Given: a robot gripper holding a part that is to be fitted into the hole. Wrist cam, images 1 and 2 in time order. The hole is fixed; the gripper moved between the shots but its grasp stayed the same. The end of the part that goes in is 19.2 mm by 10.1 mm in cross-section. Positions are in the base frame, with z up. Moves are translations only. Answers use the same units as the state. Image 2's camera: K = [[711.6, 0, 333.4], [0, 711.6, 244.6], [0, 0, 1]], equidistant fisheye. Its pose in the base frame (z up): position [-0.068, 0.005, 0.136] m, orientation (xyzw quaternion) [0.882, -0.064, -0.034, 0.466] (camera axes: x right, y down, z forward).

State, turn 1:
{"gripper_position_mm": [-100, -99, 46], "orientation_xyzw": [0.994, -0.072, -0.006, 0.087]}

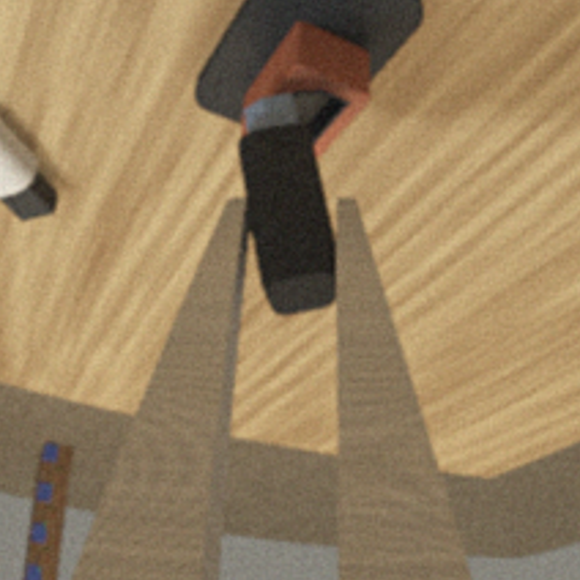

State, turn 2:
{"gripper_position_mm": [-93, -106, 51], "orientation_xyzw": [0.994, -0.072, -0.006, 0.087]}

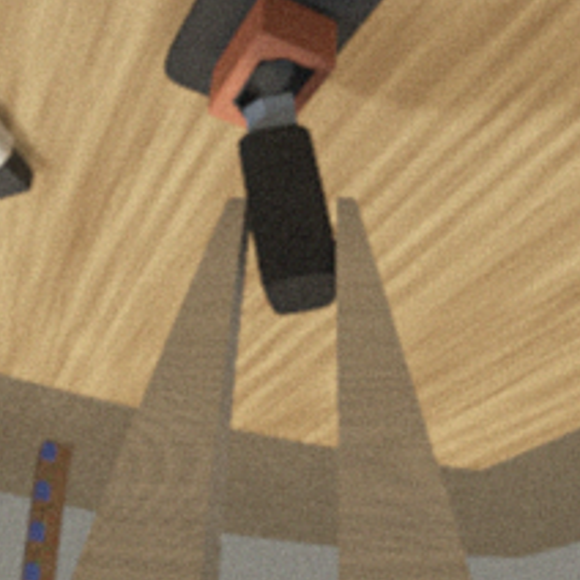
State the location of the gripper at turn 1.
[-100, -99, 46]
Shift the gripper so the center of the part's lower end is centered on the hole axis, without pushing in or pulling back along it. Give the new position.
[-93, -105, 51]
